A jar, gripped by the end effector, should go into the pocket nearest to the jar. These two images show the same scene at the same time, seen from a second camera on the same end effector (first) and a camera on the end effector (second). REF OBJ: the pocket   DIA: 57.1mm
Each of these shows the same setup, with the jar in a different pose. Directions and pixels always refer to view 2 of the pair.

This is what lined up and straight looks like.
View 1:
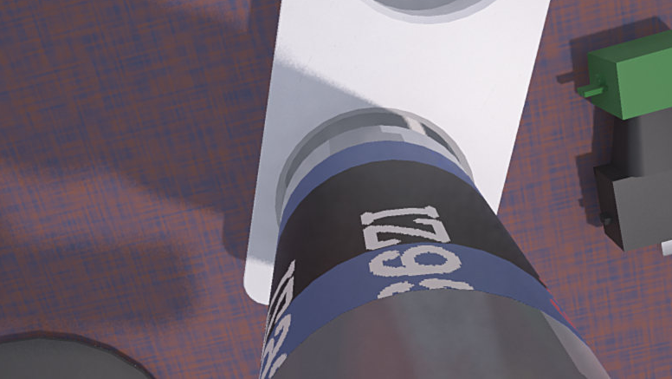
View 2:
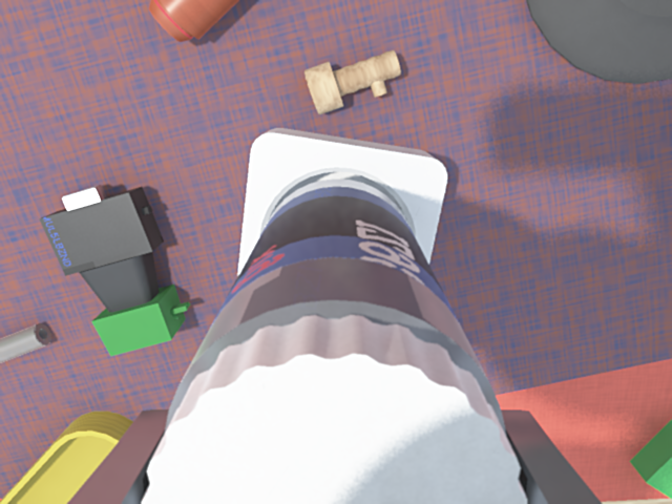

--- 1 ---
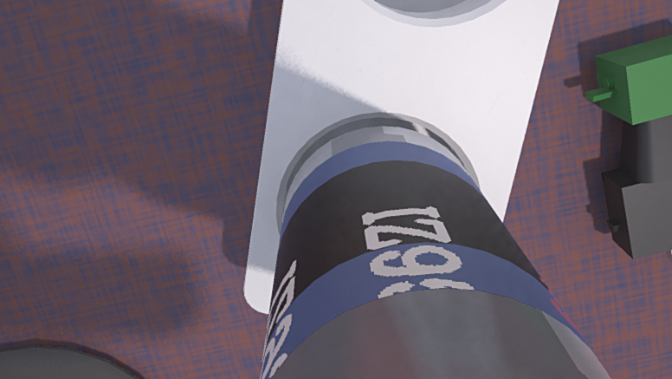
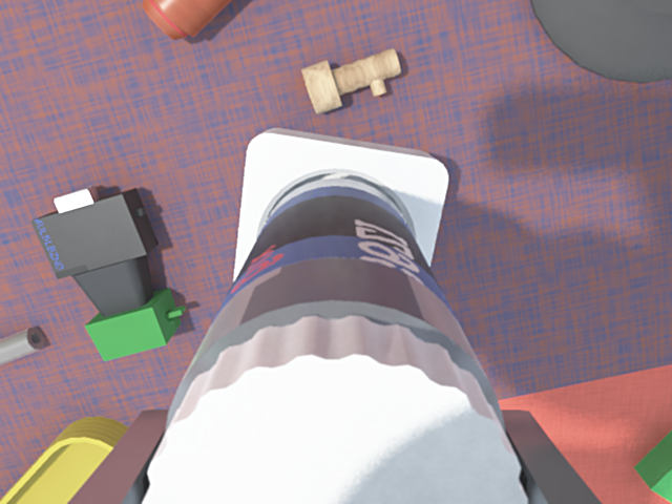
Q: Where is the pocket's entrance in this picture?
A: (336,248)
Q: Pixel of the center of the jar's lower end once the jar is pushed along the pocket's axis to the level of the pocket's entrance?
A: (336,249)
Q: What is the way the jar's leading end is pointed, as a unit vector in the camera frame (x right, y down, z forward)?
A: [-0.01, -0.29, 0.96]

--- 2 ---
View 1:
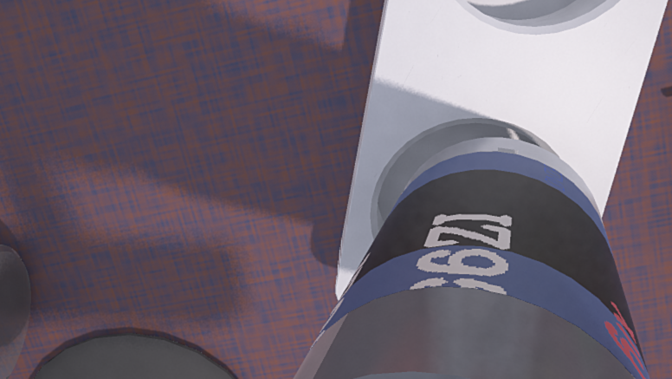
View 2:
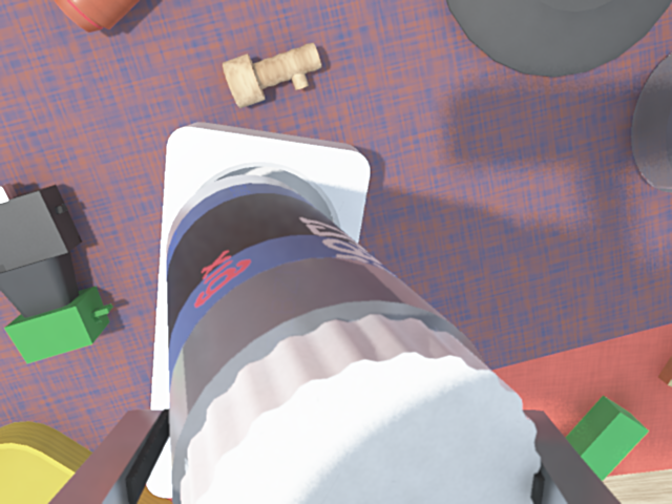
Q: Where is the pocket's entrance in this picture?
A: (262,242)
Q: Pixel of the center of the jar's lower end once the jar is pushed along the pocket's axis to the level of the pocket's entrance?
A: (249,242)
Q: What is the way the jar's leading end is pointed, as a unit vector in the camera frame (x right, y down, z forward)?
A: [-0.31, -0.30, 0.90]
